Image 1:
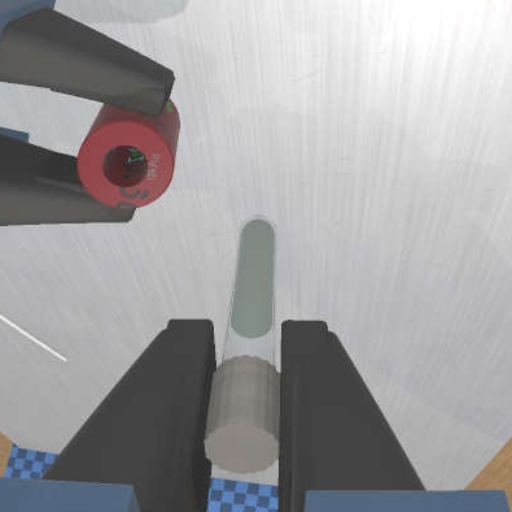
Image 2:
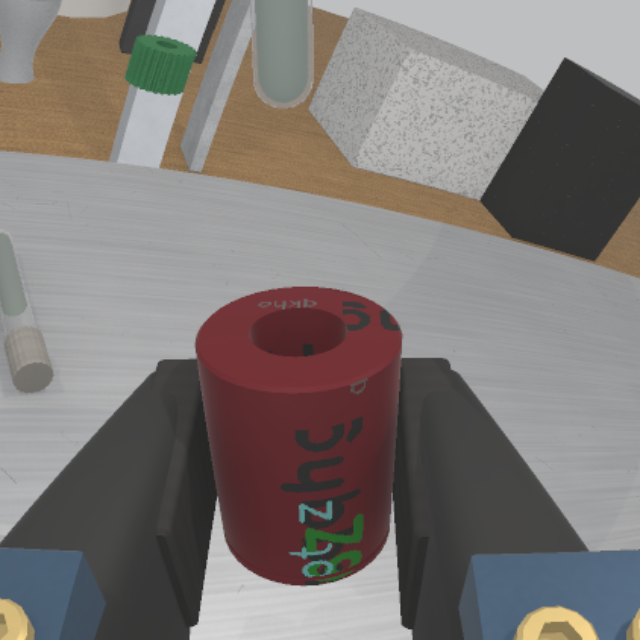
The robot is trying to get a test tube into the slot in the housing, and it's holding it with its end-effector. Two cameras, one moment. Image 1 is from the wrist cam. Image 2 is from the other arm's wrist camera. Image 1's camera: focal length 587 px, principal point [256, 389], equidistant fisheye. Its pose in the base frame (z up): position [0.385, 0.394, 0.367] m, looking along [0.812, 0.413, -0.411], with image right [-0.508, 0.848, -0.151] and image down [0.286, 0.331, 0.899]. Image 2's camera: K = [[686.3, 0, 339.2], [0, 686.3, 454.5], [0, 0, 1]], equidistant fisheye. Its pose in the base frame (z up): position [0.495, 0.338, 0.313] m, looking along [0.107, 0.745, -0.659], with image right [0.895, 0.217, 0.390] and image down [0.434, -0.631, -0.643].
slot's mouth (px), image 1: [124, 166]
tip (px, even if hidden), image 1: [258, 225]
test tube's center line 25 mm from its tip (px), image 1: [254, 289]
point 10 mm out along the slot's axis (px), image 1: [119, 184]
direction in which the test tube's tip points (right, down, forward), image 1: [0.04, -0.69, 0.72]
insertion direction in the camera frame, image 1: [-0.06, -0.71, 0.70]
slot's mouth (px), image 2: [298, 330]
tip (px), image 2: [284, 106]
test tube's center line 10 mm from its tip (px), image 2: [282, 40]
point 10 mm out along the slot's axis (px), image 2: [295, 250]
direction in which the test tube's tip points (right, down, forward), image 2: [-0.01, 0.69, 0.72]
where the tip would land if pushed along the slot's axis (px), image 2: [288, 230]
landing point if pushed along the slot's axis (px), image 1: [253, 187]

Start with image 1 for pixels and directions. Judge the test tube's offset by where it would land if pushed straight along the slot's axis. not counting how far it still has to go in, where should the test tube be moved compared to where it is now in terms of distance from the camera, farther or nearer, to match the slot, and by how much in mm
nearer, 3.4 mm

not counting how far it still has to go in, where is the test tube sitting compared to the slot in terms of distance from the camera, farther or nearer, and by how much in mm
farther, 3.4 mm

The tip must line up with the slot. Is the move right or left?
left

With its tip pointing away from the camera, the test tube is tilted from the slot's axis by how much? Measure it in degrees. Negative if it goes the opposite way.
1

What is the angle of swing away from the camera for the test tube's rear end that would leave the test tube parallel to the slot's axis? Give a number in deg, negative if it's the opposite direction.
1

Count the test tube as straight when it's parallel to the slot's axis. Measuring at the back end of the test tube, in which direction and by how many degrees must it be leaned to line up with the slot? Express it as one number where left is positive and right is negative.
-6°
